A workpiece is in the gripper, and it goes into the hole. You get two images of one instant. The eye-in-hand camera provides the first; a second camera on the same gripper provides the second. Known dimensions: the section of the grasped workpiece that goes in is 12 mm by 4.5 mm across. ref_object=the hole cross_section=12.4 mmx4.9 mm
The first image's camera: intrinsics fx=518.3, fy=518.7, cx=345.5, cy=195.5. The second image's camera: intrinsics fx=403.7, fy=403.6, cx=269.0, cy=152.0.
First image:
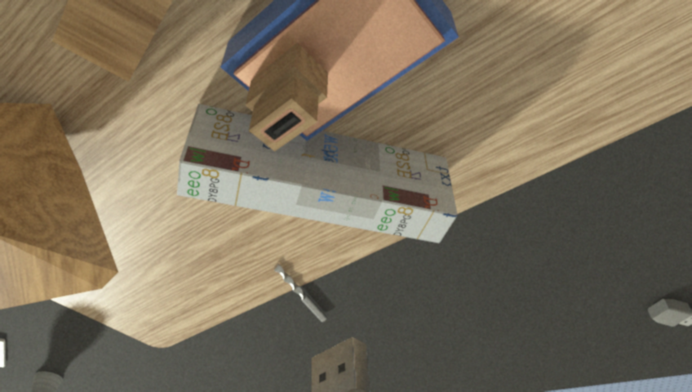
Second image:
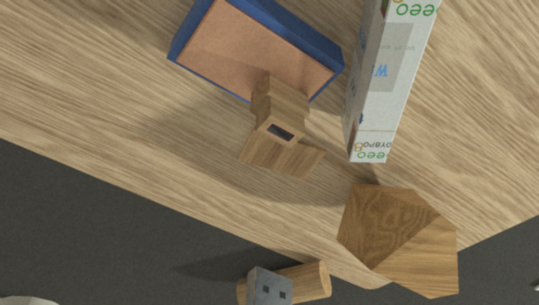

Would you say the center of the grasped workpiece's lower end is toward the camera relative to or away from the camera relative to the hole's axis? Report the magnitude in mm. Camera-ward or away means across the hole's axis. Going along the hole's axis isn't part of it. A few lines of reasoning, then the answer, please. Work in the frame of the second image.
The second image: tip at (270, 275), hole at (280, 132)
The first image: tip at (338, 350), hole at (282, 126)
Let g be the gap along the axis, d the offset away from the second image's camera, and s the offset to the right in the second image
s ≈ -4.3 mm
In the second image it looks 39.2 mm out along the axis: 0.69 g + 0.73 d + 0.01 s = 39.2
In the first image it looks 17.9 mm across the axis (right is positive): -1.0 d - 0.03 s = 17.9
Solving: g = 75.7 mm, d = -17.8 mm
Answer: Toward, 17.8 mm

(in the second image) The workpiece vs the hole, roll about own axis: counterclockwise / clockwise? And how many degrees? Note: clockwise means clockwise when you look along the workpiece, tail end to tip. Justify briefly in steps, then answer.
Across its tip, its midline runs from (251, 268) to (288, 282)
Matched to the hole, that would run from (252, 268) to (287, 282)
So it's rolled about 2° counterclockwise
Answer: Counterclockwise, 2 degrees

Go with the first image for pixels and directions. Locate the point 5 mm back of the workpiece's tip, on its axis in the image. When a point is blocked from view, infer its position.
(339, 373)

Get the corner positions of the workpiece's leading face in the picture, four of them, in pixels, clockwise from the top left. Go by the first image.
(310, 357), (352, 336), (366, 343), (325, 364)

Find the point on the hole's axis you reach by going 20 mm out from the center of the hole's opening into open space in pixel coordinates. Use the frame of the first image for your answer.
(276, 169)

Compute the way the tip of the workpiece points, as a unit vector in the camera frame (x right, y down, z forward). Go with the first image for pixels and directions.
[-0.05, -0.70, 0.71]

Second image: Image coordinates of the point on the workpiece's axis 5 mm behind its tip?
(269, 293)

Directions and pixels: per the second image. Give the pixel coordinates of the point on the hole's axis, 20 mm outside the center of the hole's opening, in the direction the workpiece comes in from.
(281, 166)

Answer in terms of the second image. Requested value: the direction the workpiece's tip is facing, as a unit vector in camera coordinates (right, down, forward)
[0.03, -0.69, 0.72]

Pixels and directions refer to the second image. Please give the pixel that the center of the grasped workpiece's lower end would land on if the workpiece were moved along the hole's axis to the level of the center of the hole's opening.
(270, 100)

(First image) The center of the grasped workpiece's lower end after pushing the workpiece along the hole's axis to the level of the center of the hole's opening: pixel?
(340, 125)

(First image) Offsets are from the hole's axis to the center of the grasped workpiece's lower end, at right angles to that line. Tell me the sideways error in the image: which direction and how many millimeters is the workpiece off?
Right, 18.2 mm

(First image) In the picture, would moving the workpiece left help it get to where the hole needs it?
Yes
